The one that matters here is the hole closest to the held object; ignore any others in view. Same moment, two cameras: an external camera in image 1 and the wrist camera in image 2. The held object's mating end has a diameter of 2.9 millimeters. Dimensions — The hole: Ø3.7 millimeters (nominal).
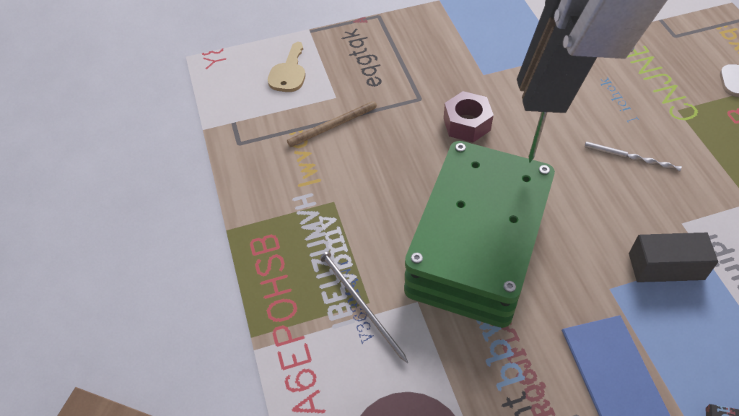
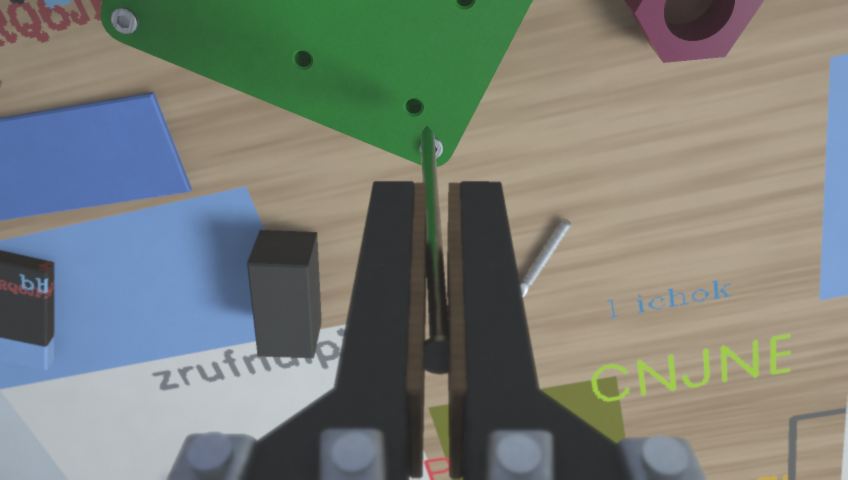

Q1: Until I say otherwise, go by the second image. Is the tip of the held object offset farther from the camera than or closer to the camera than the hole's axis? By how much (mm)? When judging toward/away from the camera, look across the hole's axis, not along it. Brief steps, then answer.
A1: The second image: leading end at (426, 126), hole at (413, 107)
The first image: leading end at (529, 162), hole at (526, 178)
Let g be the gap along the axis, d the offset away from the second image's camera, and s the offset to the right in the second image
s ≈ 3.2 mm
In the second image it looks 3.9 mm out along the axis: 0.38 g + 0.92 d - 0.02 s = 3.9
In the first image it looks 8.1 mm out along the axis: 0.63 g + 0.25 d + 0.73 s = 8.1
Solving: g = 8.9 mm, d = 0.6 mm
So: 0.6 mm farther

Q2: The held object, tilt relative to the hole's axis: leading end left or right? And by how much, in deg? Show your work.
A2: Leading end at (426, 126)
50 mm back along its center line: (434, 261)
If it were straight, that would be at (422, 252)
The difference has a component of 13.0 px right
At about 6.12 px/mm, that's 13.0 / 6.12 = 2.1 mm
Its tail end leans asin(2.1 / 50) = 2° that way, so its leading end points left
So: 2° left

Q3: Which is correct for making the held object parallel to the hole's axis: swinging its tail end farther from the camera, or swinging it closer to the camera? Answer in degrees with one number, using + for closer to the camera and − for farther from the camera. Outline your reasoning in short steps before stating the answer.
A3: If it were straight, the held object would be seen about 24° from end-on
It's seen about 26° from end-on
Its tail end leans 26 - 24 = 2° farther from the camera, so its leading end points closer to the camera
So: +2
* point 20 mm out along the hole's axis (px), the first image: (532, 153)
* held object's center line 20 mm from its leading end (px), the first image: (537, 135)
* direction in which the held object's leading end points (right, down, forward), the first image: [-0.02, 0.62, 0.79]
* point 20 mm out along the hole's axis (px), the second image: (410, 144)
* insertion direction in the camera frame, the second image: [0.02, -0.54, 0.84]
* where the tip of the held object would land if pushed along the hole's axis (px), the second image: (427, 110)
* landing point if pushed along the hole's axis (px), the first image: (526, 173)

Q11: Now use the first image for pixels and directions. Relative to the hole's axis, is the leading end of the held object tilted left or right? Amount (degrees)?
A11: 1° left

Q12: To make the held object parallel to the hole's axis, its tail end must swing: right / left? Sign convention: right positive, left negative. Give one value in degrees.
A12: -1
